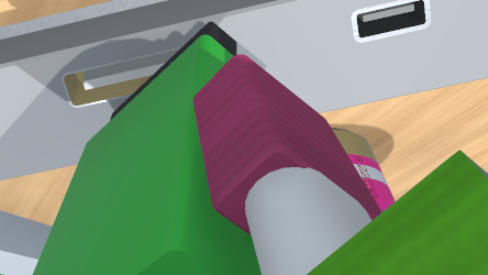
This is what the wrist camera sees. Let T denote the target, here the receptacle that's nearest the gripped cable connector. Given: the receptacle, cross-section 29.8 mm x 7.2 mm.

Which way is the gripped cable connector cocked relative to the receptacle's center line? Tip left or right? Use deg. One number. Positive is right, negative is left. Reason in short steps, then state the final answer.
Tip at (171, 80)
30 mm back along its center line: (145, 198)
If it were straight, that would be at (184, 190)
The difference has a component of 39.7 px left
At about 7.37 px/mm, that's 39.7 / 7.37 = 5.4 mm
Its tail end leans asin(5.4 / 30) = 10° that way, so its tip points right
=> 10

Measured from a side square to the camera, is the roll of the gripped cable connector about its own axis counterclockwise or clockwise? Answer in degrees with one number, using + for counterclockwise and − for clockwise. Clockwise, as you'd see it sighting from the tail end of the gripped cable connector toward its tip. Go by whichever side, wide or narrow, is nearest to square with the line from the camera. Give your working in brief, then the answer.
Across its tip, its midline runs from (158, 69) to (184, 91)
Square to the camera, that would run from (154, 76) to (188, 84)
So it's rolled about 30° clockwise
=> -30

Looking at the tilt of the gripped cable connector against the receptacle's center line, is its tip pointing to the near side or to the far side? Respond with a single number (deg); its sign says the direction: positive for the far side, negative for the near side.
-3

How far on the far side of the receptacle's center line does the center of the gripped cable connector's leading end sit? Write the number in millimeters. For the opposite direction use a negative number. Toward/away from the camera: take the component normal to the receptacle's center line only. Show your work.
Tip at (171, 80), receptacle at (140, 75)
Gap along the axis ≈ 3.7 mm
Pushed straight in, it lands at (170, 70)
Its miss has a component of 2.4 px to the near side
Scale that way ≈ 4.55 px/mm
Offset = 2.4 / 4.55 = 0.5 mm
=> -0.5

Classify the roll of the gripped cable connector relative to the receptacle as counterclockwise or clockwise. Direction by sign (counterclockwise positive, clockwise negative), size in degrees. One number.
36

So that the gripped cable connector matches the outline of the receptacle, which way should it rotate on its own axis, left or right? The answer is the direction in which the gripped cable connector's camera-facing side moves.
Right

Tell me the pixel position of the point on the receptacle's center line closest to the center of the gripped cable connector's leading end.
(140, 84)
